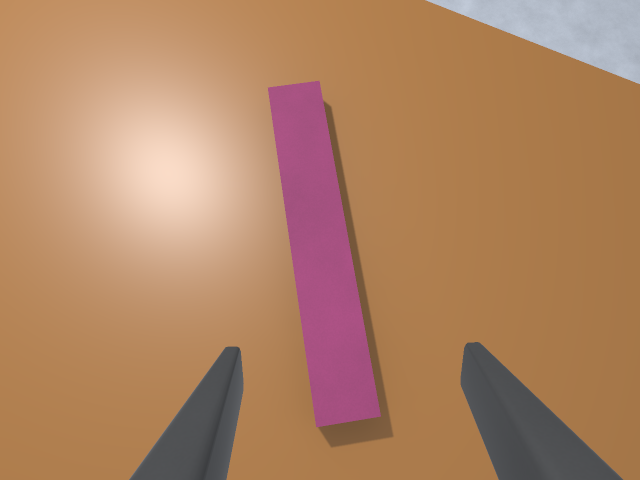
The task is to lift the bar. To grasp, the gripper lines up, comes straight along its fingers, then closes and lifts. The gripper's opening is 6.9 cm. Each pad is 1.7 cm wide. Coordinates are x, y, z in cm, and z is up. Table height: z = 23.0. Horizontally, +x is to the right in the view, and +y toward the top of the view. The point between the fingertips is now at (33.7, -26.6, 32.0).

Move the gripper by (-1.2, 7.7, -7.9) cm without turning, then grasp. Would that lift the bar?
Yes.

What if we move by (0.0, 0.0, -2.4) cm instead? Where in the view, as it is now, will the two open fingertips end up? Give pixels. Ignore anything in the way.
(252, 370) and (443, 367)

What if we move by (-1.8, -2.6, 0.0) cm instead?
(178, 457) and (411, 453)

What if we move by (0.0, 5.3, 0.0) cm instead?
(250, 209) and (448, 206)

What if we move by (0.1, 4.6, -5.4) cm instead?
(268, 268) and (420, 265)

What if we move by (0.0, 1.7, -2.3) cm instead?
(254, 322) and (439, 318)

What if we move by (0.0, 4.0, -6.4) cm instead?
(267, 285) and (415, 283)

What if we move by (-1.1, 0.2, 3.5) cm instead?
(175, 350) and (457, 345)
